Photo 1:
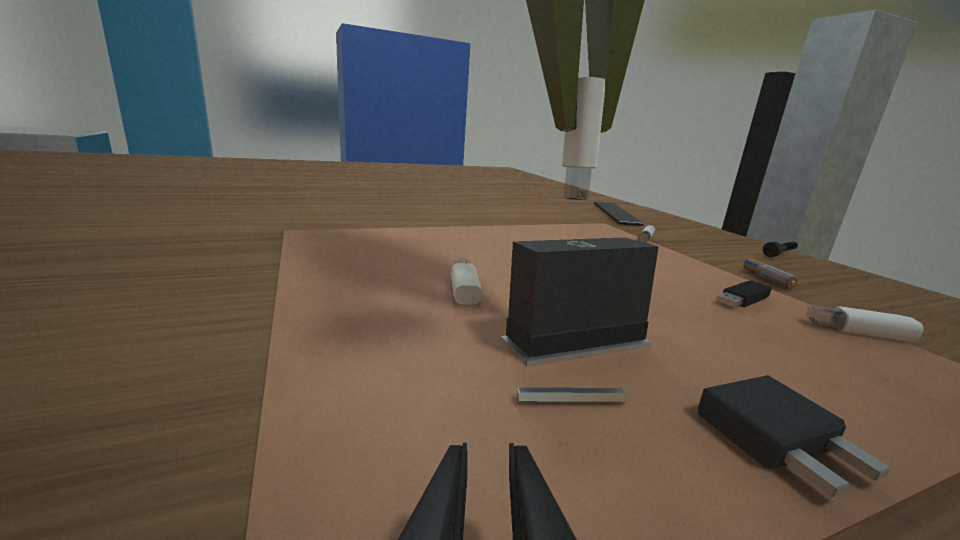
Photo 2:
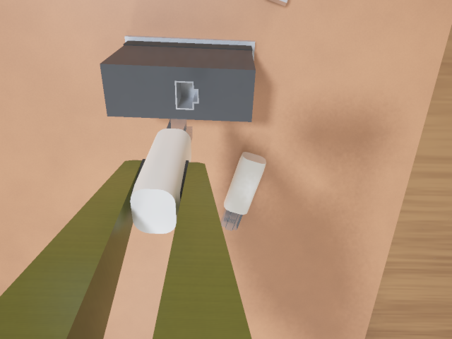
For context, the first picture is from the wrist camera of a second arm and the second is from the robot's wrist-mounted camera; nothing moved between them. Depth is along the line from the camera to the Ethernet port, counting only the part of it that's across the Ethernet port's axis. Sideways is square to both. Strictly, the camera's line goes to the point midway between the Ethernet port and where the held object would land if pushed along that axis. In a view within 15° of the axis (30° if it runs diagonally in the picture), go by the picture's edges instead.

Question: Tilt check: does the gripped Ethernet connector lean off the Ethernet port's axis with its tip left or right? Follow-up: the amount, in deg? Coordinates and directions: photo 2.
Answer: 0°

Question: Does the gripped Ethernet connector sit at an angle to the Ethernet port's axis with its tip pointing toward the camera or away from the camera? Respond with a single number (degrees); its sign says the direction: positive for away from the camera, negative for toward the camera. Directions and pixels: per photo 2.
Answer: 0

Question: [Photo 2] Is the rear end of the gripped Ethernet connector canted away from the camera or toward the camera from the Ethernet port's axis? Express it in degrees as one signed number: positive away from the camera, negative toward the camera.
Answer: 0

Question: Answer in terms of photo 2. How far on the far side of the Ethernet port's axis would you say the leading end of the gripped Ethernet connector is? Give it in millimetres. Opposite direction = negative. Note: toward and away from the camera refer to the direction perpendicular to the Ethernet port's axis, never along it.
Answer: 7.6

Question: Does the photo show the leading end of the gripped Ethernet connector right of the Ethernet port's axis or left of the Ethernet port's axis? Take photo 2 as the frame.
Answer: right

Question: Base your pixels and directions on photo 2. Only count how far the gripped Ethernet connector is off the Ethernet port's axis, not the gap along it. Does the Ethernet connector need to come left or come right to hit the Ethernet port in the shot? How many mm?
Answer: Left, 2.6 mm

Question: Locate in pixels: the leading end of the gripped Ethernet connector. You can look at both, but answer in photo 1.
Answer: (575, 198)

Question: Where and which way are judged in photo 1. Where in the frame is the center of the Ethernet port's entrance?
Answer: (581, 243)

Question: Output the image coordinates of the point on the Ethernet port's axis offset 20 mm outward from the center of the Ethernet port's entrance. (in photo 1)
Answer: (585, 202)

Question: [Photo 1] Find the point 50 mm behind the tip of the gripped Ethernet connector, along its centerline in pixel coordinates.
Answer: (586, 89)

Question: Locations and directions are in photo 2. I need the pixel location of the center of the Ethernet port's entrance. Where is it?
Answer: (184, 95)

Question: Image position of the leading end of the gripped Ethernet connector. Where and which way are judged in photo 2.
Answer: (179, 131)

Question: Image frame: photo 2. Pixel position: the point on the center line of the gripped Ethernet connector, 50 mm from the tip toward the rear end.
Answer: (156, 203)

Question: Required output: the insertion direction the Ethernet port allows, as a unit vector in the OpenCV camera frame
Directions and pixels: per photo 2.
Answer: [0.01, -0.49, 0.87]

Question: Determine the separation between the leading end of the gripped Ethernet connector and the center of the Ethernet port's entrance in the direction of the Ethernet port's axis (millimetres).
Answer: 20.9 mm

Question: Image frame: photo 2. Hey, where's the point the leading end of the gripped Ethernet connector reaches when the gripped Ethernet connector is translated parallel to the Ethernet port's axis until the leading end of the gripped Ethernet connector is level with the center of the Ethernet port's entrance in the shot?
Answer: (185, 112)

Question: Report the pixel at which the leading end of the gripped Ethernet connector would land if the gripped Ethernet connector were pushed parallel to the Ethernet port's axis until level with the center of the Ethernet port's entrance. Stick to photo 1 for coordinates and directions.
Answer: (571, 240)

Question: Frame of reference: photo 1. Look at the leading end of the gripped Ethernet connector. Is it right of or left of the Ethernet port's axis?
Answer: left

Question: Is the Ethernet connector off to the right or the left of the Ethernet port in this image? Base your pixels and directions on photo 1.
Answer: The left

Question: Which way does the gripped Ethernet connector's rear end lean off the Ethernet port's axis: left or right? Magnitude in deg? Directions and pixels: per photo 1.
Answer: 0°
